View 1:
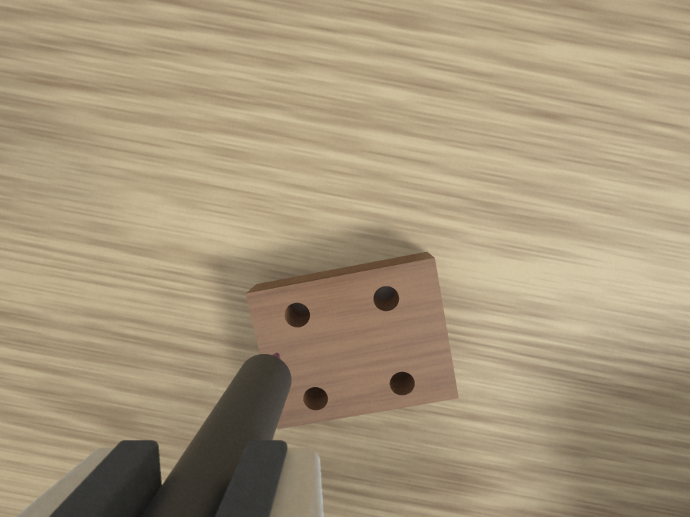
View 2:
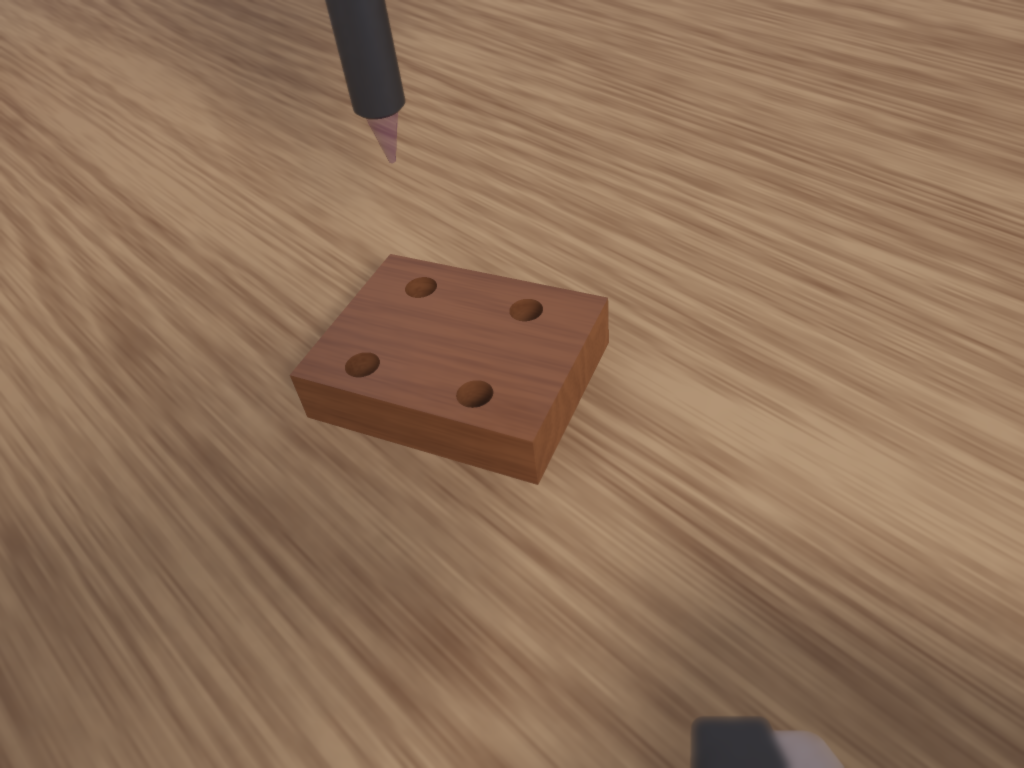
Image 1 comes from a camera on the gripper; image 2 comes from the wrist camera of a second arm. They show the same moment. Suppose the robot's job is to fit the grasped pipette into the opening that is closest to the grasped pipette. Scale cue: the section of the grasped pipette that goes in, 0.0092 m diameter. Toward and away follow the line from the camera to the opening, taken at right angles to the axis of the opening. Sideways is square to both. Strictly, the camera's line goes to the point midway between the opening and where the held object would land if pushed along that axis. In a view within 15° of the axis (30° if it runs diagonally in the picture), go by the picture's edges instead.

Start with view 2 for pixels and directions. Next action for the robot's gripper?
It's lined up and straight, so push it straight in.
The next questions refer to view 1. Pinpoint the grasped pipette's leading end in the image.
(276, 355)
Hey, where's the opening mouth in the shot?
(297, 315)
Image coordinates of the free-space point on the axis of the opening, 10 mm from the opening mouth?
(293, 322)
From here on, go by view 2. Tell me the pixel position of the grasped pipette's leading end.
(392, 161)
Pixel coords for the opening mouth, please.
(421, 287)
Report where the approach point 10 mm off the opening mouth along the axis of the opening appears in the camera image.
(415, 261)
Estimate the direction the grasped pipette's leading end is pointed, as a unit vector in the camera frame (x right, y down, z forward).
[0.10, 0.70, 0.71]
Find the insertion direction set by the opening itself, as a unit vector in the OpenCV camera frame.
[0.10, 0.69, 0.71]
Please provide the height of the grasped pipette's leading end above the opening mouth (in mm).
43 mm
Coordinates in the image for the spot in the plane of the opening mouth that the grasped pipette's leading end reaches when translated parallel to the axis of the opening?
(421, 286)
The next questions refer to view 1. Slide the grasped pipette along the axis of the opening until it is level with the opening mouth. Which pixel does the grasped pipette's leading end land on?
(297, 314)
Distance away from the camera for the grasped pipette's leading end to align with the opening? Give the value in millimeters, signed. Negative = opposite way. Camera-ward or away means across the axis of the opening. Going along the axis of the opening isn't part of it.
0
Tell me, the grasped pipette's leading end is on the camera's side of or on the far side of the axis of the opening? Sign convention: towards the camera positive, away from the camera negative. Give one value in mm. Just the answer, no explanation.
0
